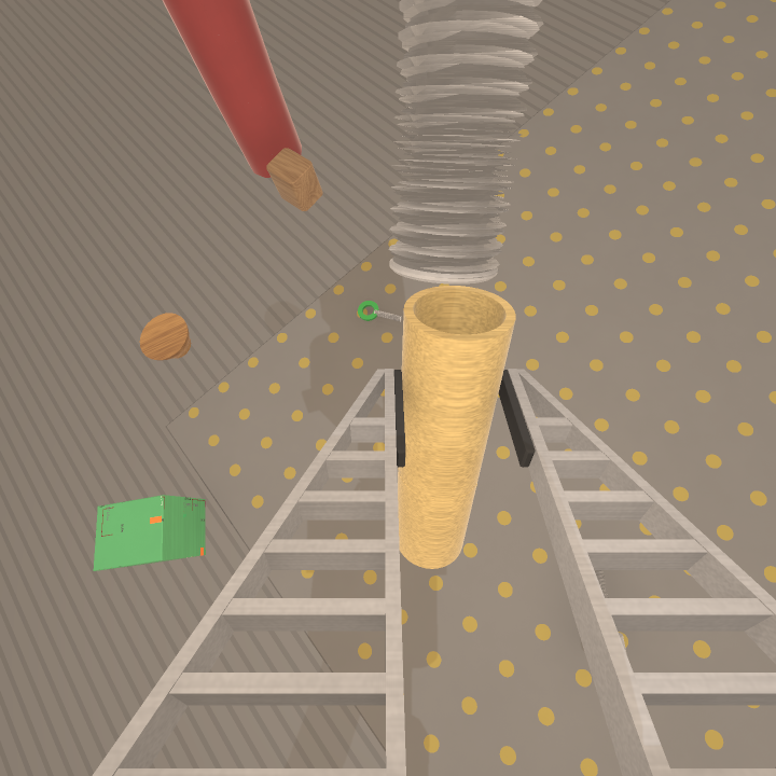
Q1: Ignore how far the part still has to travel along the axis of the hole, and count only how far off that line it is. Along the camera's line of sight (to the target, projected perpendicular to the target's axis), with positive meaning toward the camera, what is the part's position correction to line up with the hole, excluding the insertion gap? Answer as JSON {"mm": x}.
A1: {"mm": -13.4}

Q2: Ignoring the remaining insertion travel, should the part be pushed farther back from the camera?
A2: Yes.

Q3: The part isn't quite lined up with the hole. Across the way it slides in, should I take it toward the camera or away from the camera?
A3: away

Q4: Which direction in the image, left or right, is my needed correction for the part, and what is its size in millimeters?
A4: Right, 3.4 mm

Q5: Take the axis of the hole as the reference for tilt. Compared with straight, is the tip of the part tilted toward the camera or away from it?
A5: The tip is tilted 10° toward the camera.

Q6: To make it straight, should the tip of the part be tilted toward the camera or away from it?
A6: The tip should be tilted 10° away from the camera.
